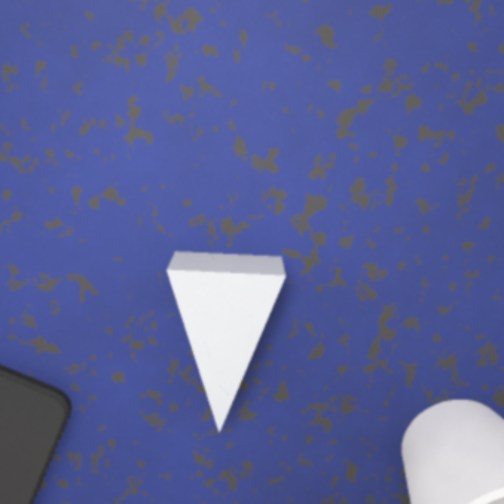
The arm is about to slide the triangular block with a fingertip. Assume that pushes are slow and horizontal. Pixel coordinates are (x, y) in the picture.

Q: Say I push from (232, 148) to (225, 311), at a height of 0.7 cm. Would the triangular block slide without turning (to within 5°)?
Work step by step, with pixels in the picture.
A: In the picture, it goes mostly down.
The center of mass is at (224, 317). Projected to the push's height, it's at (225, 310).
The push's line passes through the center of mass.
Pushing down, through the center of mass, slides it with almost no turn.
Answer: Yes.
